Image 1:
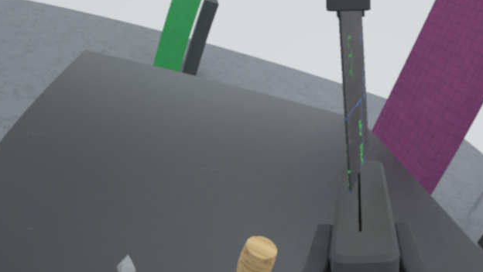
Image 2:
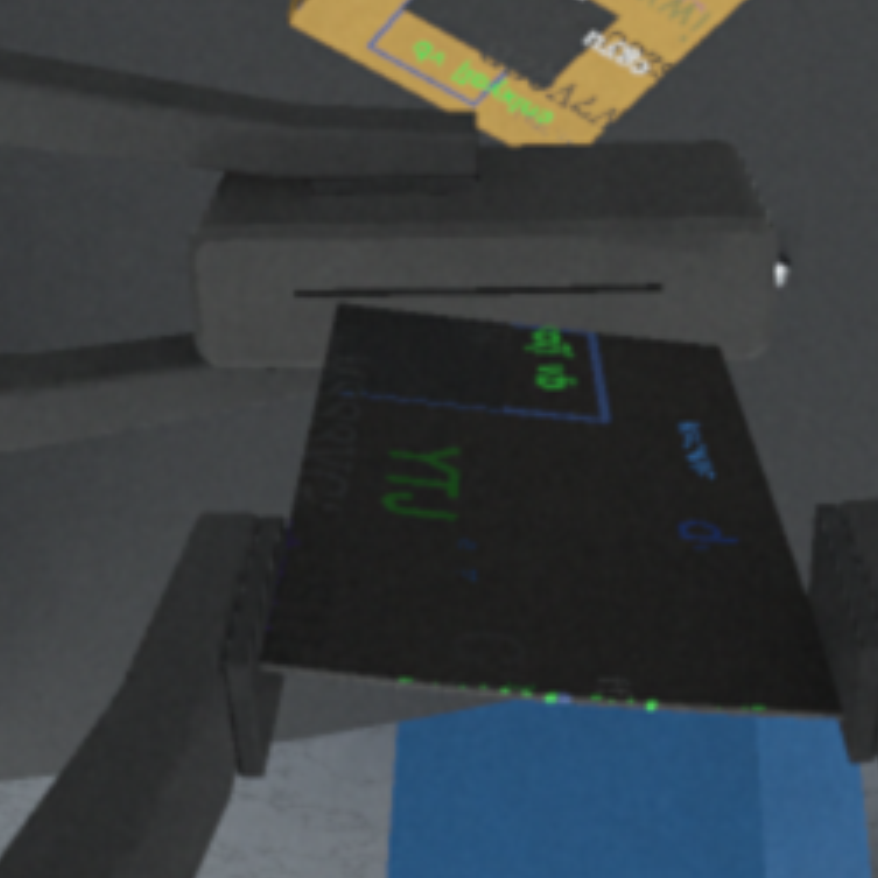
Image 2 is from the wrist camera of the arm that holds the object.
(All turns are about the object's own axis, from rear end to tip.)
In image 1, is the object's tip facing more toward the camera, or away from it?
Away

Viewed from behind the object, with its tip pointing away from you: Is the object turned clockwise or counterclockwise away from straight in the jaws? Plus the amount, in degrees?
Clockwise, 9 degrees

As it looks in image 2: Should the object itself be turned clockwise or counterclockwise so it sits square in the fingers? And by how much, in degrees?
Counterclockwise, 9 degrees
